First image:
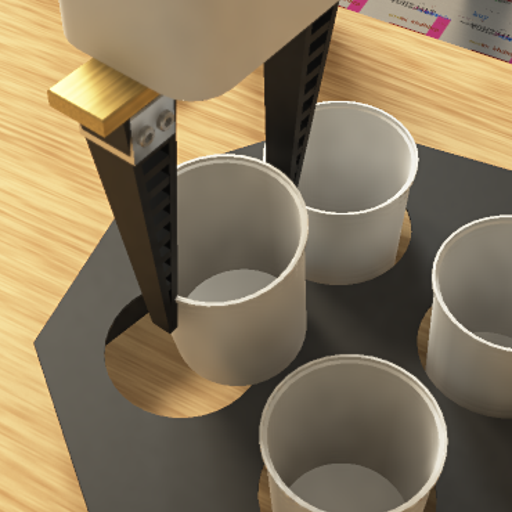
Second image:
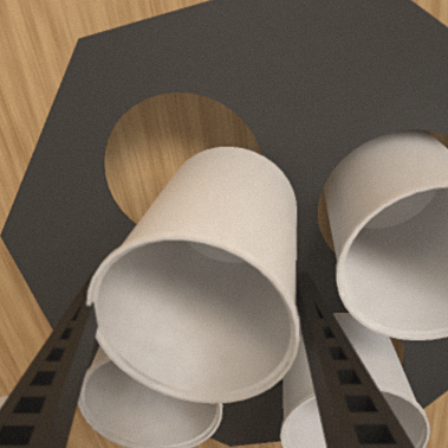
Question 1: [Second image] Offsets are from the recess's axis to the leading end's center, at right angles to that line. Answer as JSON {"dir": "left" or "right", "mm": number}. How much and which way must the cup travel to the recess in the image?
{"dir": "left", "mm": 22}
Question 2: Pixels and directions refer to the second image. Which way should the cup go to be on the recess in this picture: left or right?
left
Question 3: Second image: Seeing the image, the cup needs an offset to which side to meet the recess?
The left
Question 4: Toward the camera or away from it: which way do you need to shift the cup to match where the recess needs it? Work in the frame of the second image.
Toward
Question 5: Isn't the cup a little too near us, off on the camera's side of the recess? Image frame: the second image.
No
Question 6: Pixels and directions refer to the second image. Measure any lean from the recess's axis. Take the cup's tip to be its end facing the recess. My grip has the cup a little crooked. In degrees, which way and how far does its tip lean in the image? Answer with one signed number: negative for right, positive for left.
-7°
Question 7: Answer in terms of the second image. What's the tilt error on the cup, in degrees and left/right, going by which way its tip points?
7° right
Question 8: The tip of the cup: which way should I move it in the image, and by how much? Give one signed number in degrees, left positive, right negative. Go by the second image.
7°
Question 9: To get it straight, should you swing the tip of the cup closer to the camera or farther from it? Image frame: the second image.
farther
